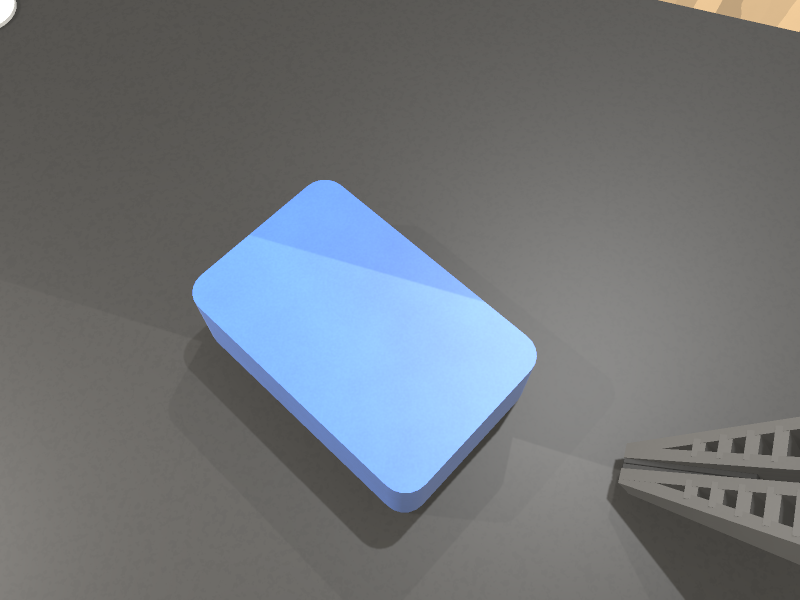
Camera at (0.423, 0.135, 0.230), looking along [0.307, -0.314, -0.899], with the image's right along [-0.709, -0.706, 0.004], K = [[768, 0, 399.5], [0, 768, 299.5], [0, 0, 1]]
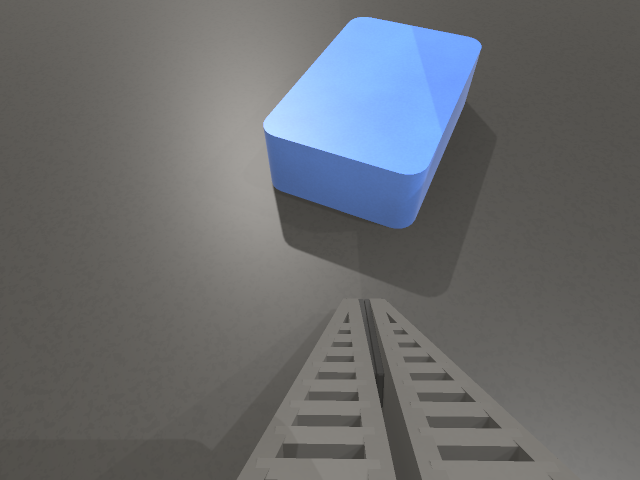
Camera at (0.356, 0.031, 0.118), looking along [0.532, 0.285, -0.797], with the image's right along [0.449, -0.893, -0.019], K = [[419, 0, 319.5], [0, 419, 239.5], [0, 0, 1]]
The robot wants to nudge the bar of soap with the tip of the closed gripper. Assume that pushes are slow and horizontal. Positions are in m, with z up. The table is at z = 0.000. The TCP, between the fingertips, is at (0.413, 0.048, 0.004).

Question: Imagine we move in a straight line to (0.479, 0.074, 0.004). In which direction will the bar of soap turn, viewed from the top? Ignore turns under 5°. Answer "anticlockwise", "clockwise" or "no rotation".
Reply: no rotation

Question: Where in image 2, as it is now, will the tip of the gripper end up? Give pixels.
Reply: (368, 154)

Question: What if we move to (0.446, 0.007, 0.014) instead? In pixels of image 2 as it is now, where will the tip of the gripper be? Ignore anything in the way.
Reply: (535, 260)

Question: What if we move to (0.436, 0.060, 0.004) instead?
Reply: (356, 244)

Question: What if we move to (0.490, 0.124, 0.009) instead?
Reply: (272, 98)
